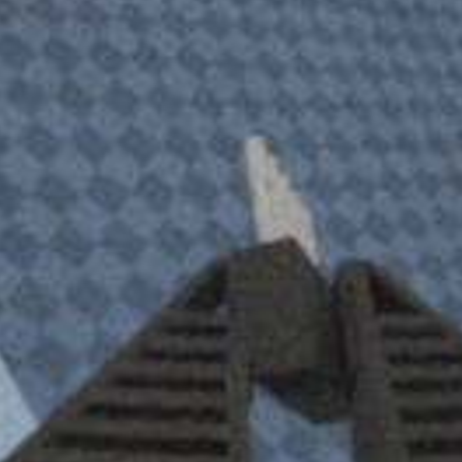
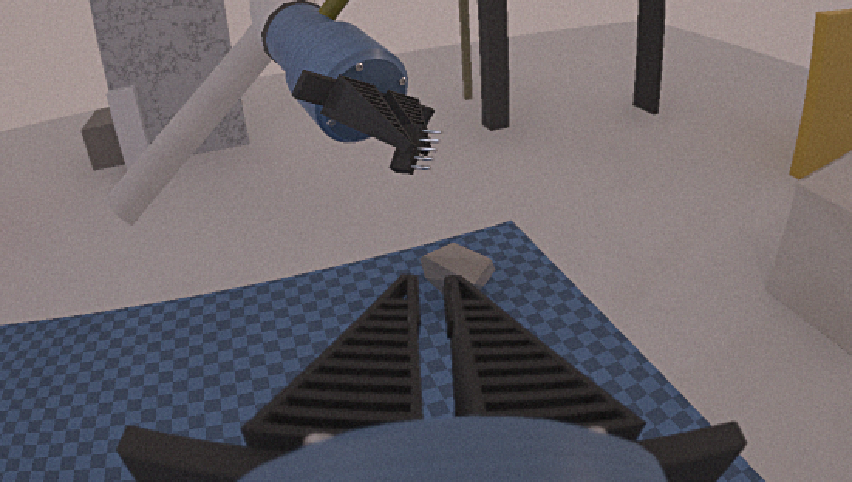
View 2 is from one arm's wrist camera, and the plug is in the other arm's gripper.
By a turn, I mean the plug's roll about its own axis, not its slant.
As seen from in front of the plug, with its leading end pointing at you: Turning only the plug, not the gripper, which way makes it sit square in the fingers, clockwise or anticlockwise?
Anticlockwise

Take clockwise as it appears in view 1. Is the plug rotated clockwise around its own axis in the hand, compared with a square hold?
No

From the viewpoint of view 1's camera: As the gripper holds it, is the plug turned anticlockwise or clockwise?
Anticlockwise

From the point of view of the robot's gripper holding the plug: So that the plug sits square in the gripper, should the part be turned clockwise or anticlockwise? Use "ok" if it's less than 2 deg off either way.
Clockwise

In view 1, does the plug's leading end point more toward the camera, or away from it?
Away
